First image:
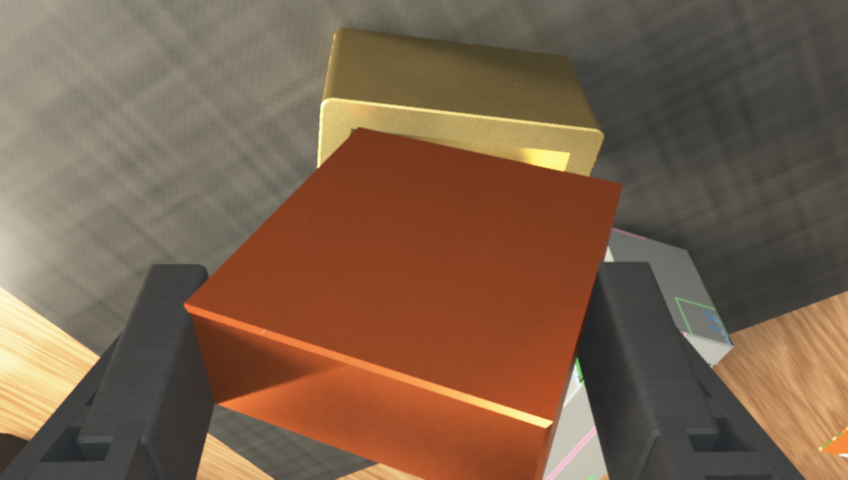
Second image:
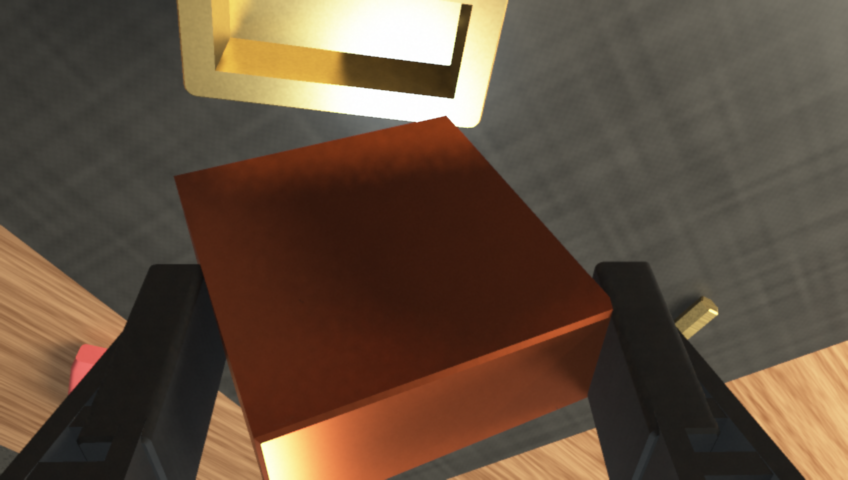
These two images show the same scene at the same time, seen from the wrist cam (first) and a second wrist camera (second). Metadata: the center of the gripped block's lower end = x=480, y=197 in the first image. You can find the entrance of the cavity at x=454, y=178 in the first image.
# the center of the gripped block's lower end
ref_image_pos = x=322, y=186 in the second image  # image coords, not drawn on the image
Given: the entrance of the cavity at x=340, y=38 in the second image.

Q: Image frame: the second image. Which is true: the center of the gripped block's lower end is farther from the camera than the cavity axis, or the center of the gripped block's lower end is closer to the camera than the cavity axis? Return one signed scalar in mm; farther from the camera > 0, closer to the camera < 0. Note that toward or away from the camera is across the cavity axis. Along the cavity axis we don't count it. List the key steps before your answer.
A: The second image: leading end at x=322, y=186, cavity at x=340, y=38
The first image: leading end at x=480, y=197, cavity at x=454, y=178
Let g be the gap along the axis, d the offset away from the second image's camera, and s the offset to the right in the second image
s ≈ 0.9 mm
In the second image it looks 27.1 mm out along the axis: 0.4 g + 0.91 d - 0.01 s = 27.1
In the first image it looks 4.1 mm out along the axis: 0.57 g - 0.77 d - 0.27 s = 4.1
Solving: g = 30.0 mm, d = 16.6 mm
Final answer: 16.6
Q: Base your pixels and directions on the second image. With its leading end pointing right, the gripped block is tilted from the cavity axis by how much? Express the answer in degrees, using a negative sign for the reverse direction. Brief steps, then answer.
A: Leading end at x=322, y=186
50 mm back along its center line: x=435, y=387
If it were straight, that would be at x=289, y=405
The difference has a component of 143.0 px right
At about 7.32 px/mm, that's 143.0 / 7.32 = 19.5 mm
Its rear end leans asin(19.5 / 50) = 23° that way, so its leading end points left
Final answer: -23
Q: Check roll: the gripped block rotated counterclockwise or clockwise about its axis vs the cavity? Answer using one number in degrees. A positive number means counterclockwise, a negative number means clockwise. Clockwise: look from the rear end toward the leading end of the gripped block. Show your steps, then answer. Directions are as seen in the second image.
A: Across its leading end, its midline runs from x=189, y=219 to x=439, y=157
Matched to the cavity, that would run from x=186, y=204 to x=438, y=170
So it's rolled about 7° counterclockwise
Final answer: 7
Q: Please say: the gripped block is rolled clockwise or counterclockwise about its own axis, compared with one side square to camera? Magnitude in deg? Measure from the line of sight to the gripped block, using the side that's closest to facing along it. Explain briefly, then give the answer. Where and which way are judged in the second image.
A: Across its leading end, its midline runs from x=189, y=219 to x=439, y=157
Square to the camera, that would run from x=205, y=250 to x=435, y=124
So it's rolled about 19° clockwise
Final answer: Clockwise, 19°
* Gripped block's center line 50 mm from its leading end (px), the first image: x=370, y=385
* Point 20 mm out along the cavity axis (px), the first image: x=459, y=231
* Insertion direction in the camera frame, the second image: [-0.03, -0.64, 0.77]
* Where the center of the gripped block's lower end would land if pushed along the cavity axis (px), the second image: x=334, y=108
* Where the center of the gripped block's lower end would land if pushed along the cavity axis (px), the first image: x=468, y=119
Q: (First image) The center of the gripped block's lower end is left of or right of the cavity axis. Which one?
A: Right
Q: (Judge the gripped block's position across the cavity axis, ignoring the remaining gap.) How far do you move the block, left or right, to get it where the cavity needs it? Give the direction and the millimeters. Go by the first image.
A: 5.0 mm left
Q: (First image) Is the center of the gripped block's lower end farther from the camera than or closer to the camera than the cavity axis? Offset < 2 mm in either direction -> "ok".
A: Closer
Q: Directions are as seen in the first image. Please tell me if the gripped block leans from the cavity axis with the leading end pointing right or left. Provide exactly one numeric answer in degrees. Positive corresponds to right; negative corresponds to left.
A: 22
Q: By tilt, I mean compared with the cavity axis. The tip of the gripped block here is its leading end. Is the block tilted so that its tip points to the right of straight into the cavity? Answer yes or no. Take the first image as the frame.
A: yes
